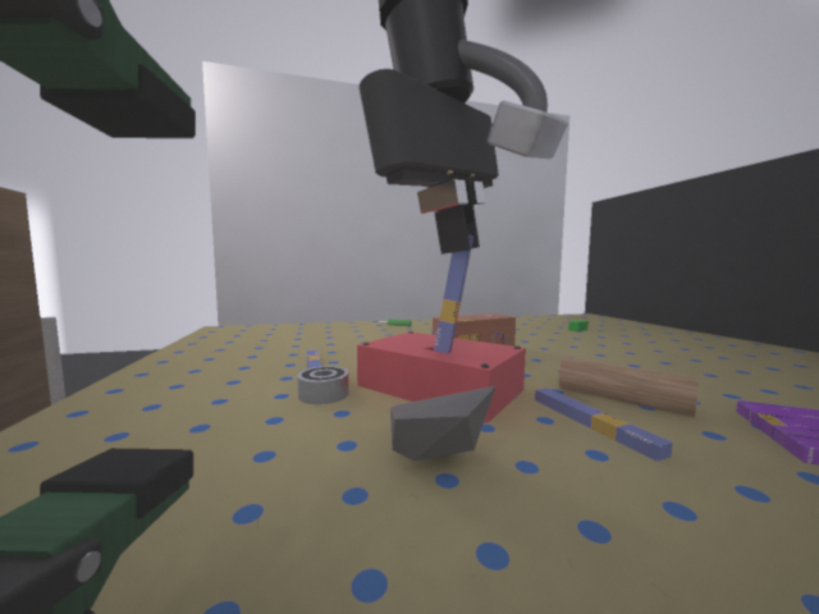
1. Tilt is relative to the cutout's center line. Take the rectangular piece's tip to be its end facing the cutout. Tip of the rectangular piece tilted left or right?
Left

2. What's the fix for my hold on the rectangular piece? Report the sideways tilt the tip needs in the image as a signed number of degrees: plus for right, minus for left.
9°

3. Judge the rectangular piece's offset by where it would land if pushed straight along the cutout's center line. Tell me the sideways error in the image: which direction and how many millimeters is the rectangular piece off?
Right, 7.1 mm

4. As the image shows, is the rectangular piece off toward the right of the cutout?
Yes

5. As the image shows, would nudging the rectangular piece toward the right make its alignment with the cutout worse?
Yes

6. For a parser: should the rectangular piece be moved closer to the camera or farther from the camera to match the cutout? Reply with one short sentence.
It should be moved farther from the camera.

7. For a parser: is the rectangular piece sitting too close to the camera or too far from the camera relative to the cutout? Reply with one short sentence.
It is too close to the camera.

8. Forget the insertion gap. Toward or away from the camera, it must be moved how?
Away from the camera
